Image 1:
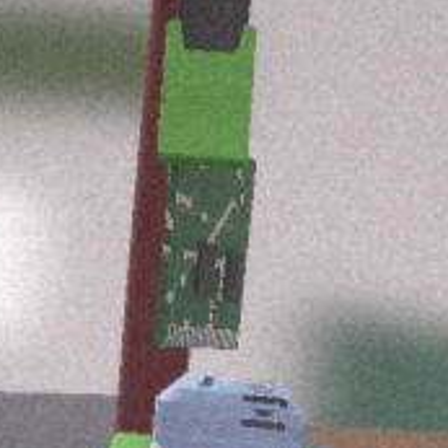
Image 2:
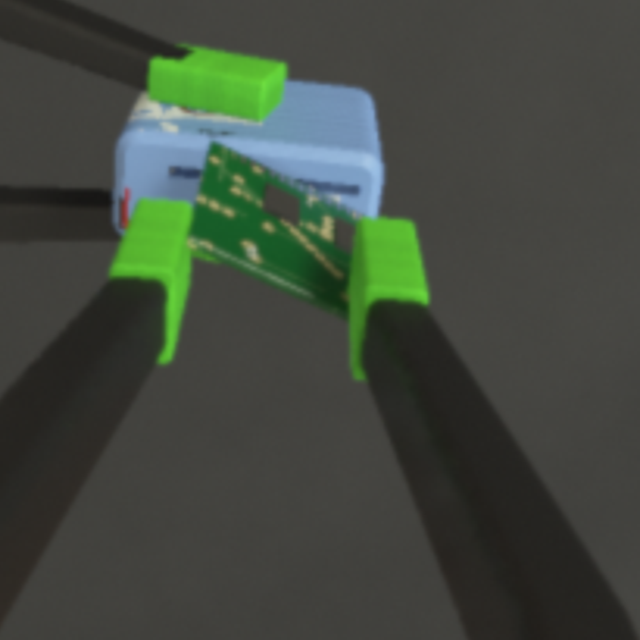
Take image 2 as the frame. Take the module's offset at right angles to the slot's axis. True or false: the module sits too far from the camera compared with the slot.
False

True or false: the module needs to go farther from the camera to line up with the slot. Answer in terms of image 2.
True

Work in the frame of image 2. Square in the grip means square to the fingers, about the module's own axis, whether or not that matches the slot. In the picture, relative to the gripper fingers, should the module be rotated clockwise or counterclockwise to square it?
It should be rotated counterclockwise.

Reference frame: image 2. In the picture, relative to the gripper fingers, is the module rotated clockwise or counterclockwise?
It's rotated clockwise.

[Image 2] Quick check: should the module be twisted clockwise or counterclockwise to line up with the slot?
counterclockwise

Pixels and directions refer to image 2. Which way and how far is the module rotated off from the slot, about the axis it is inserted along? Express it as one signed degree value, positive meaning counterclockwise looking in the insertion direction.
-22°

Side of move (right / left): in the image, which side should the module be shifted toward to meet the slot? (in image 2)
Left

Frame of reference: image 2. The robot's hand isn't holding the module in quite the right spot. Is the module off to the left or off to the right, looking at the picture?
It's off to the right.
